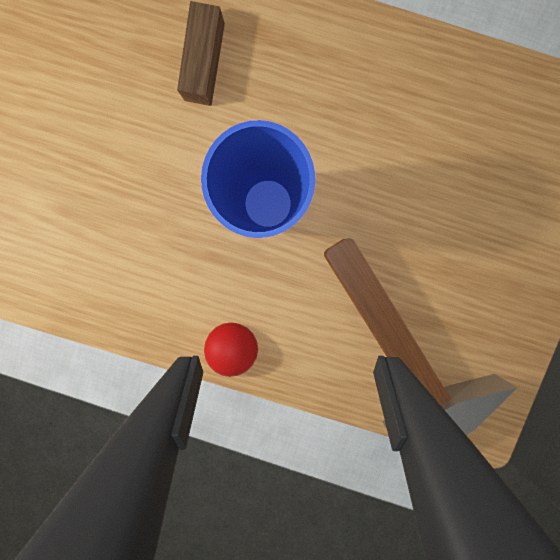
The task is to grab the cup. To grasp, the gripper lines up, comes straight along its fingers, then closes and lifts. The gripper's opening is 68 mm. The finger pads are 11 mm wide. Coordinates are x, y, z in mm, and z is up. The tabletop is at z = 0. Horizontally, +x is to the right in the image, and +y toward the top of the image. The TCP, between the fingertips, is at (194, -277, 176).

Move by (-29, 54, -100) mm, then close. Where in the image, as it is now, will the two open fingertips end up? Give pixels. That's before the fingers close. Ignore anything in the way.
(197, 236) and (294, 235)

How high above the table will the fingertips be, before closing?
77 mm

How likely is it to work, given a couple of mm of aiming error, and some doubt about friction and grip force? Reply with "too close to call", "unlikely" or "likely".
unlikely
